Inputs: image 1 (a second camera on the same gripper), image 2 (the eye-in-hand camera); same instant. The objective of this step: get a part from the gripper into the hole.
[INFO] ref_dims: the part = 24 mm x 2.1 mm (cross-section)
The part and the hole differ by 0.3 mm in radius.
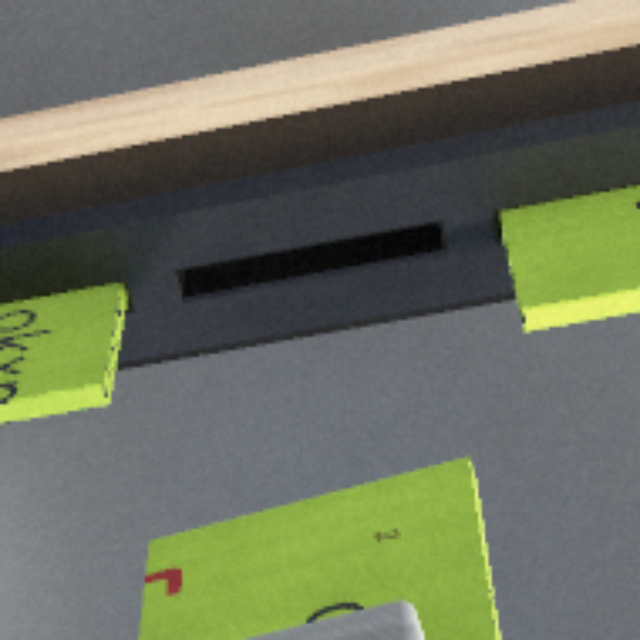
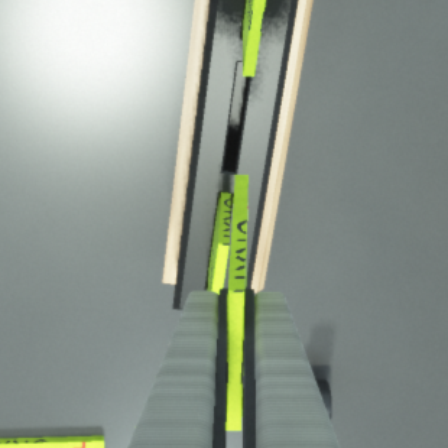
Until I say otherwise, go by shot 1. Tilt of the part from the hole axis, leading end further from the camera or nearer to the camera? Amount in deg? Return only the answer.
1° nearer

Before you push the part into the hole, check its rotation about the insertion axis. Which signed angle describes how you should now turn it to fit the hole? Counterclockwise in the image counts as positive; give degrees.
-7°

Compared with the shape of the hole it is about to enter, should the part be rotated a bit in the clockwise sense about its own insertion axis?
Yes

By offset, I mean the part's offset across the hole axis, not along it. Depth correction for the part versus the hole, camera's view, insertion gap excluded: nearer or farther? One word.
farther

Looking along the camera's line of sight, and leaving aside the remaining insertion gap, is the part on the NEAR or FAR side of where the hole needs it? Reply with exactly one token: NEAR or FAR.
NEAR
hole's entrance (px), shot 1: (309, 262)
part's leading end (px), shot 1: (310, 509)
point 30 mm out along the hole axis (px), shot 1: (311, 421)
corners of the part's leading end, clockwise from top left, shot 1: (149, 539), (468, 454), (476, 479), (159, 561)
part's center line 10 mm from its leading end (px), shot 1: (311, 589)
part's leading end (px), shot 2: (240, 239)
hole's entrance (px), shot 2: (236, 119)
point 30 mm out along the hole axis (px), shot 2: (235, 193)
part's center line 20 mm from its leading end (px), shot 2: (237, 311)
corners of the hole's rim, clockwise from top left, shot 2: (237, 62), (251, 64), (235, 173), (222, 171)
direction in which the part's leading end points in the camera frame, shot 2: [-0.01, -0.48, 0.88]
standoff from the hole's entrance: 44.9 mm
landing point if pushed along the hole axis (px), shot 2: (242, 120)
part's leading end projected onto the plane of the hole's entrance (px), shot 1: (306, 252)
